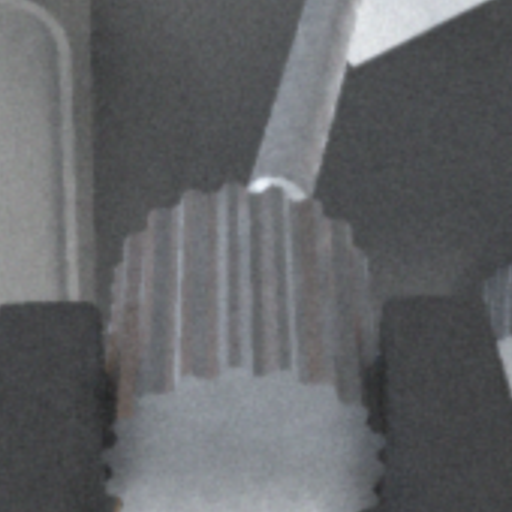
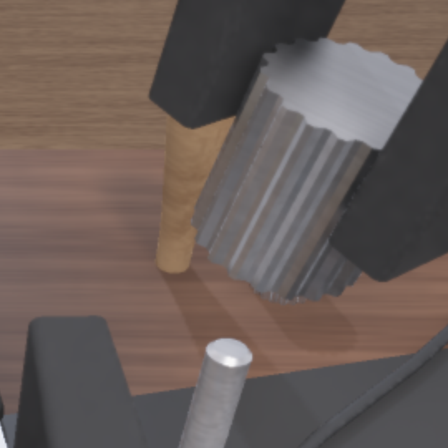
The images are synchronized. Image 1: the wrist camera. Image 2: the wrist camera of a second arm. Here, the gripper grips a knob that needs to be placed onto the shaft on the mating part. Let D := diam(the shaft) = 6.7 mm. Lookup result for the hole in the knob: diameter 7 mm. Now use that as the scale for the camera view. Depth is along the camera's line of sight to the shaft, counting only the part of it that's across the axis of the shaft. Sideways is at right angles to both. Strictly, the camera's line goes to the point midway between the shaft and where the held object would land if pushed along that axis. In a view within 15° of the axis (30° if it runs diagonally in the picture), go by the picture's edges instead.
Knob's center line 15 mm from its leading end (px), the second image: [324, 151]
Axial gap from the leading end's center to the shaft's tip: 16.8 mm
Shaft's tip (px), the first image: [275, 208]
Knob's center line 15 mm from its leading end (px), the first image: [243, 398]
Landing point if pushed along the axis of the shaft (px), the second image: [244, 340]
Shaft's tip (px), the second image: [230, 348]
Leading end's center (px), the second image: [275, 241]
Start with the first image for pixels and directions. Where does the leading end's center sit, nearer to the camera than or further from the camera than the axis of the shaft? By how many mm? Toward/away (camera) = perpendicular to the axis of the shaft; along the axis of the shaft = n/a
3.3 mm nearer
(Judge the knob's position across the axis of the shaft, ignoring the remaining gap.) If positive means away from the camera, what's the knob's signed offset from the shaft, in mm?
-3.3 mm
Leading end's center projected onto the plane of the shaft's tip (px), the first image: [272, 181]
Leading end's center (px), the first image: [242, 286]
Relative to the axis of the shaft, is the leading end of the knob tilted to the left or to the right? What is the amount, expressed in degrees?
11.2° left
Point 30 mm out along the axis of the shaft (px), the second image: [287, 159]
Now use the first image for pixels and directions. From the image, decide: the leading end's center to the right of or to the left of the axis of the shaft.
Left
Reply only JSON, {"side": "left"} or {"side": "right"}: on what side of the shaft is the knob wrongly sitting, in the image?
{"side": "left"}
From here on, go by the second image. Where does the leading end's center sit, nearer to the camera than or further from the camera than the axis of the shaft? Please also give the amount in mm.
3.0 mm further
